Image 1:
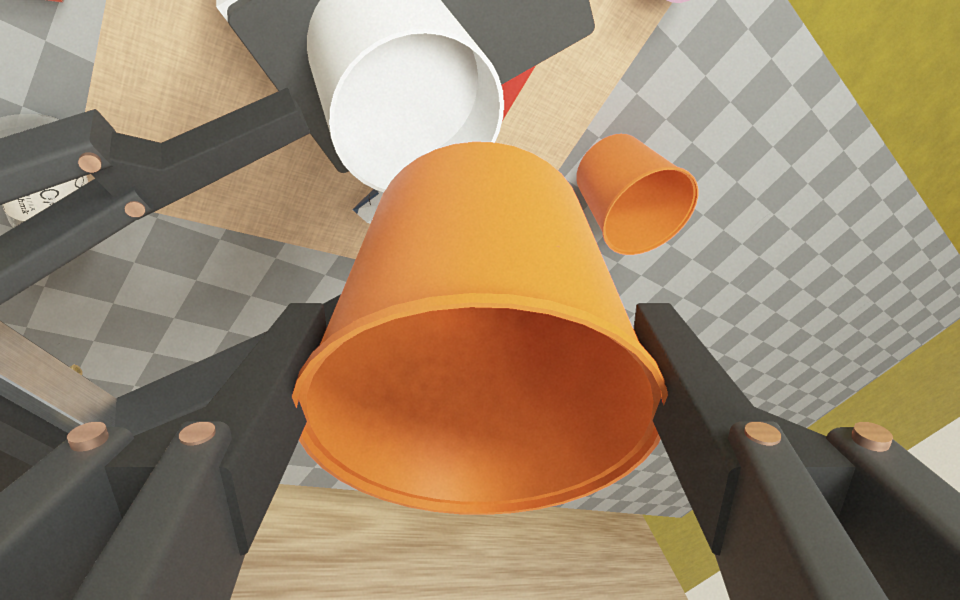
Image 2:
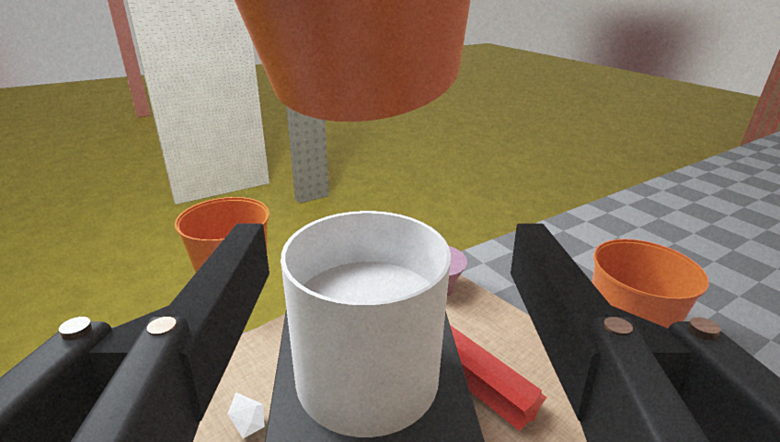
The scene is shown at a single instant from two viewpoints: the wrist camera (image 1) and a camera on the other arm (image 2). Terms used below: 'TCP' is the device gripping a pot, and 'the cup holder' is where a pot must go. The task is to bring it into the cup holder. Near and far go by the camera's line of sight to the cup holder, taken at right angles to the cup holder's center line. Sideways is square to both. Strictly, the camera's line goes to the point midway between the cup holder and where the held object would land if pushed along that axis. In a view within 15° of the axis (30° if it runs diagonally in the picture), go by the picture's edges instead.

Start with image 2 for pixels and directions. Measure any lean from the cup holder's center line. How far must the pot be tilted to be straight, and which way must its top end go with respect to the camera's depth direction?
17 degrees, top end away from the camera
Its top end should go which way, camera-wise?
Away from the camera.
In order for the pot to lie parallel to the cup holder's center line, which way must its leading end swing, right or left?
Left
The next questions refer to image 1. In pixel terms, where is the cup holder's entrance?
[420, 120]
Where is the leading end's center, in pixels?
[479, 233]
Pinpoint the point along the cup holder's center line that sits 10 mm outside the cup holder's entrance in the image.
[427, 135]
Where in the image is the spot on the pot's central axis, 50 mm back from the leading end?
[479, 385]
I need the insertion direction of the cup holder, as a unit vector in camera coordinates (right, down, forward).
[-0.31, -0.68, 0.67]
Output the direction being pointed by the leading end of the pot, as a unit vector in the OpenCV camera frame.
[0.00, -0.71, 0.71]
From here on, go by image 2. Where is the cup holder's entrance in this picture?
[366, 250]
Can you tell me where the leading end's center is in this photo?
[365, 67]
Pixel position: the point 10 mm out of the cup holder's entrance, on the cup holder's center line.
[366, 226]
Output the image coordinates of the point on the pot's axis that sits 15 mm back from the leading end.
[358, 15]
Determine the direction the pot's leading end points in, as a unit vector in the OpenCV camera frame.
[0.08, 0.69, 0.72]
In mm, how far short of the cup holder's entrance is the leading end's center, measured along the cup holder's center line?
63.4 mm
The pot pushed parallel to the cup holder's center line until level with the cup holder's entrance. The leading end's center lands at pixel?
[366, 250]
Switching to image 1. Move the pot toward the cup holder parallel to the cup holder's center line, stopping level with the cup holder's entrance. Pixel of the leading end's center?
[420, 121]
